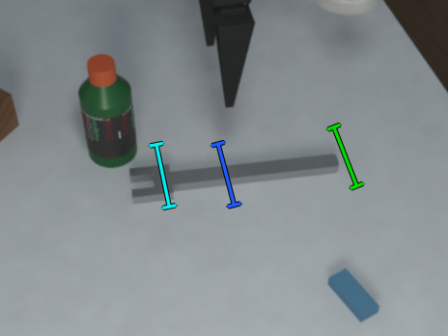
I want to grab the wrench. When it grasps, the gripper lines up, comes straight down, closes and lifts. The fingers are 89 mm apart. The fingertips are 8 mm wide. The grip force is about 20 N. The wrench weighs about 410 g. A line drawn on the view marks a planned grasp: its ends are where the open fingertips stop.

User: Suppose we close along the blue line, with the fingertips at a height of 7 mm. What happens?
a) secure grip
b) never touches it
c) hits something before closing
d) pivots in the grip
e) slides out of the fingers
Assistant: a
